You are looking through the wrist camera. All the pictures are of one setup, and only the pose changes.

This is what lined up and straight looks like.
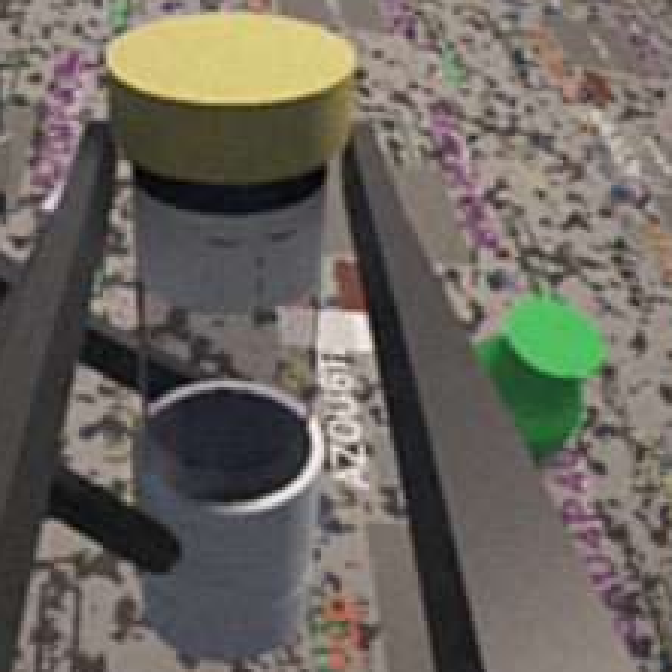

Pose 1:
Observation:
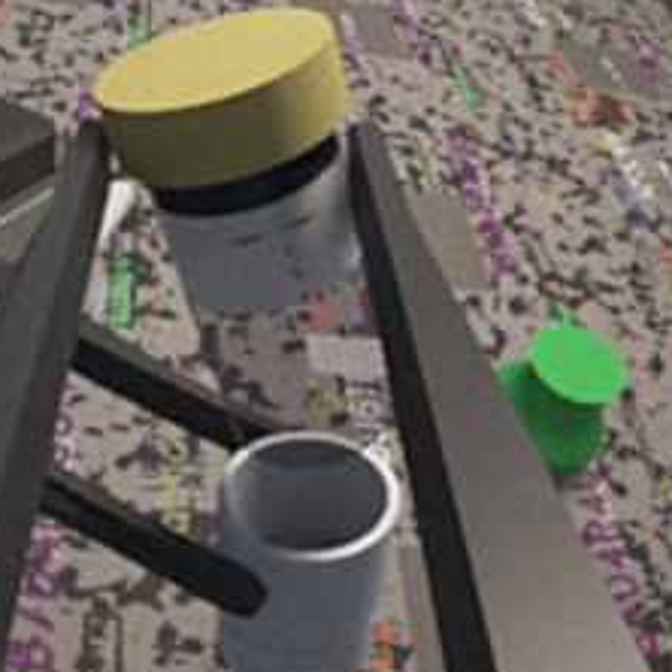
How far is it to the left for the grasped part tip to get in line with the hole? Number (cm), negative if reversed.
0.05
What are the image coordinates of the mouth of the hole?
[308, 492]

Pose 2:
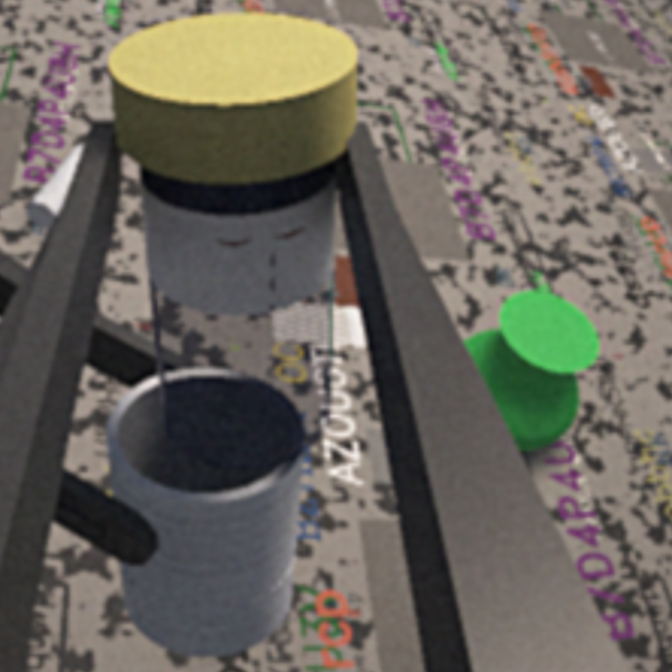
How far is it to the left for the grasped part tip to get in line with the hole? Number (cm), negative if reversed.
0.65
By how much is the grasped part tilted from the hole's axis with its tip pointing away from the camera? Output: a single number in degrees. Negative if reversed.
0
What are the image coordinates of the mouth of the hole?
[205, 430]

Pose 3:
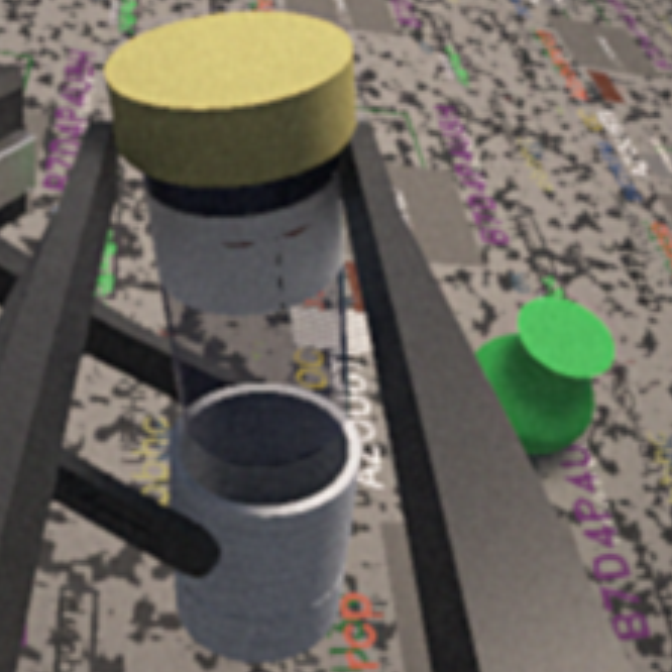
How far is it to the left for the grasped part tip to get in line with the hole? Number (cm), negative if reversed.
0.01
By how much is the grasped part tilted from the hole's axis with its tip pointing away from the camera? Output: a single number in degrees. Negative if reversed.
1
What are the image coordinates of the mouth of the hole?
[264, 445]

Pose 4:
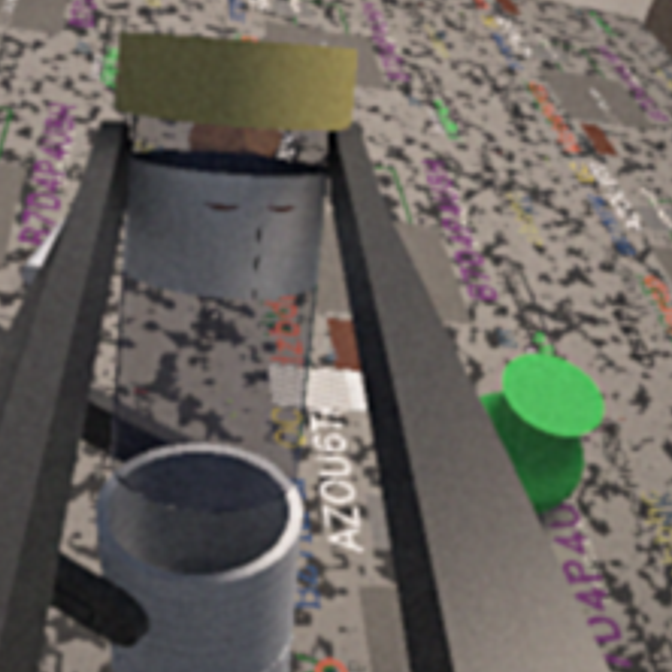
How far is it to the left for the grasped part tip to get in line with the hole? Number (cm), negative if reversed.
0.08
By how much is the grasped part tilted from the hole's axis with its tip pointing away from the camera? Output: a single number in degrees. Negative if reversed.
-17
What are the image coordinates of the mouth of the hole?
[198, 508]

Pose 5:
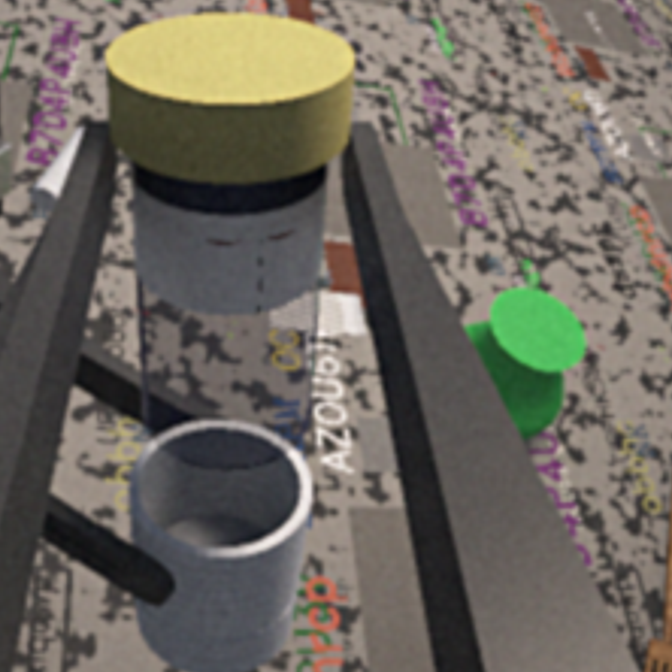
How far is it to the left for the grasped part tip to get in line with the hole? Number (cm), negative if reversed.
0.06
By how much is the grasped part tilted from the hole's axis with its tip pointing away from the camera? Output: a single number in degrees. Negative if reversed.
-4
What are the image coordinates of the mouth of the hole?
[220, 484]

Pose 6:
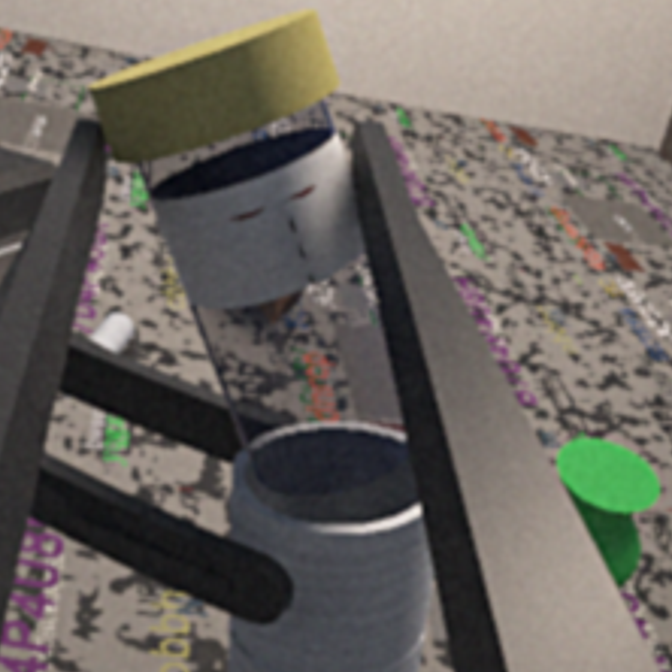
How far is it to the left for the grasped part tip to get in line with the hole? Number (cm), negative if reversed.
0.04
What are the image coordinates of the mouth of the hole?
[338, 472]

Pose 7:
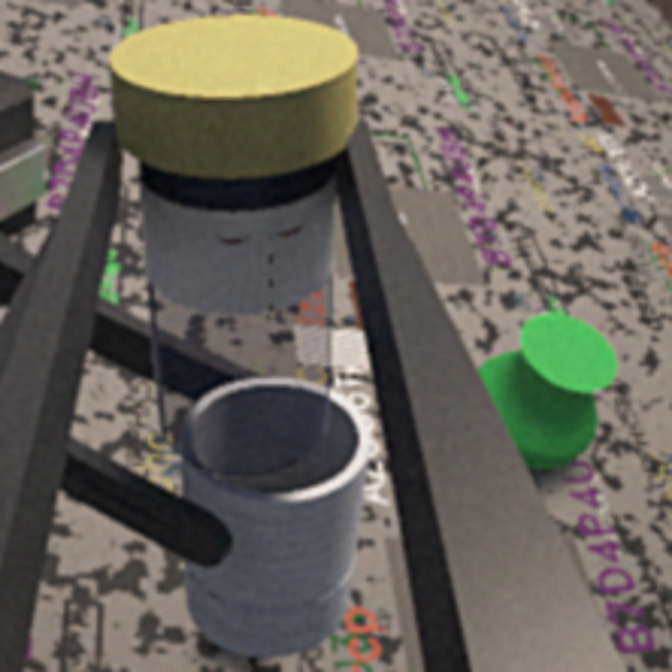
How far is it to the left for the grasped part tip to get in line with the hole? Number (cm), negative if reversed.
-0.52
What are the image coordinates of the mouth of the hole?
[275, 435]
